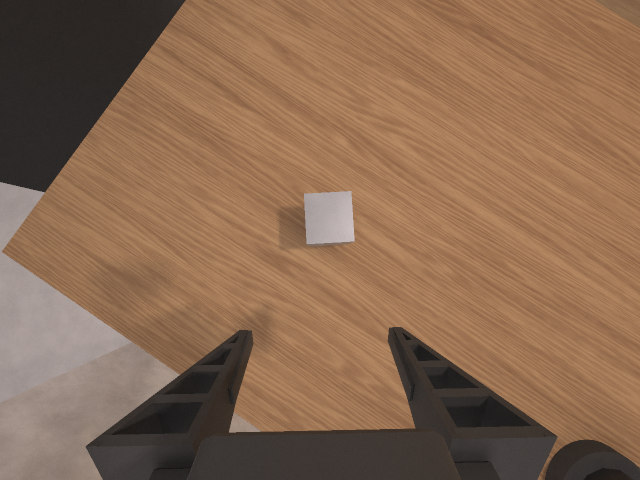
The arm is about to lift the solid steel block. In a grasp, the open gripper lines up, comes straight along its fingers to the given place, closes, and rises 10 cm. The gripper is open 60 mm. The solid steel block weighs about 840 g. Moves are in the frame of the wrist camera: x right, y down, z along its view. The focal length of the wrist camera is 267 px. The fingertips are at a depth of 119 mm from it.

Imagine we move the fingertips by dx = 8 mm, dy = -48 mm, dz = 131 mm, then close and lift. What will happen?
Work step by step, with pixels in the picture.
Open fingertips: (296, 233) and (360, 232)
Their height above the table: 38 mm
Way in: clear.
The fingers overlap it by 26 mm from their tips.
Width at the pads: 40 mm
Once gripped, the pads press on it head-on.
Weight: about 840 g
Center of mass: (327, 222)
The pads can hold that.
Answer: It's held firmly, and lifts cleanly.

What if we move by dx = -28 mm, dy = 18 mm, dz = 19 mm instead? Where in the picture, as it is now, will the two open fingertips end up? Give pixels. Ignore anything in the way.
(207, 357) and (324, 355)

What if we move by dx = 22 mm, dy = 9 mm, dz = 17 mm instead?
(303, 343) and (422, 341)

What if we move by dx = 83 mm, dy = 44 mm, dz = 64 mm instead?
(397, 367) and (484, 365)

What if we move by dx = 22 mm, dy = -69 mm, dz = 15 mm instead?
(304, 187) and (424, 185)

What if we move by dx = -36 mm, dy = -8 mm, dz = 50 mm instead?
(214, 294) and (310, 293)

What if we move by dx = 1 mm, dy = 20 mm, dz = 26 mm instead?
(266, 356) and (377, 354)

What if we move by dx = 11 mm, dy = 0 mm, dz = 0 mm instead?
(278, 336) and (413, 334)
